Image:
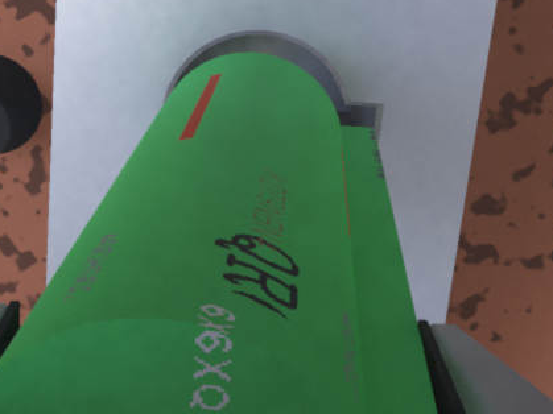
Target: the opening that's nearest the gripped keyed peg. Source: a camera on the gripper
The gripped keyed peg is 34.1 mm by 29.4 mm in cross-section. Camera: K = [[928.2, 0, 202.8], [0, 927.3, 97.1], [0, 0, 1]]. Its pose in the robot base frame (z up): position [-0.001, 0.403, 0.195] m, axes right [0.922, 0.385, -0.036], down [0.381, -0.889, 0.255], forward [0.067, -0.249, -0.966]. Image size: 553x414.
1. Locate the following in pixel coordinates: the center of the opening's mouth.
(256, 124)

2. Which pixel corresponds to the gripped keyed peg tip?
(248, 142)

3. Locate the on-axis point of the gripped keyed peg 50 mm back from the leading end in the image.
(216, 276)

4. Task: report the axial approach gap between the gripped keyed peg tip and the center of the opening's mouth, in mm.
11 mm

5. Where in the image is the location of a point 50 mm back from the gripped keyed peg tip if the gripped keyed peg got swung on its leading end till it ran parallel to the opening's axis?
(254, 284)

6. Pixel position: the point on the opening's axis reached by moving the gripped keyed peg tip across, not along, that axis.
(257, 143)

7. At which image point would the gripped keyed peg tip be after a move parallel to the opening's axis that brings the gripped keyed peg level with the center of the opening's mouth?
(248, 123)

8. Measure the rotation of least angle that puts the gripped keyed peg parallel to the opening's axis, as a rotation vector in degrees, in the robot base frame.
[-1, 5, 0]

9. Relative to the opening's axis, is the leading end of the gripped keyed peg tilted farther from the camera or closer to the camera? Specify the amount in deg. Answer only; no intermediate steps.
Farther, 1°

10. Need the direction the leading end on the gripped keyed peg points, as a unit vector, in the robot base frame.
[0.08, 0.02, -1.00]

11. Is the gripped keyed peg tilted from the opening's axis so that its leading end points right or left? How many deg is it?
Right, 5°

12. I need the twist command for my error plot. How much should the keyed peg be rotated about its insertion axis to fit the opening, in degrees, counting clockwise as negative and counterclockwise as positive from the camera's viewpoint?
-2°

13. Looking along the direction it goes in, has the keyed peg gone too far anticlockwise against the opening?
Yes

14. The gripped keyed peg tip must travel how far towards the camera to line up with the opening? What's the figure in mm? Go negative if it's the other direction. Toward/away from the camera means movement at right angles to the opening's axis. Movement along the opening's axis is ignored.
0
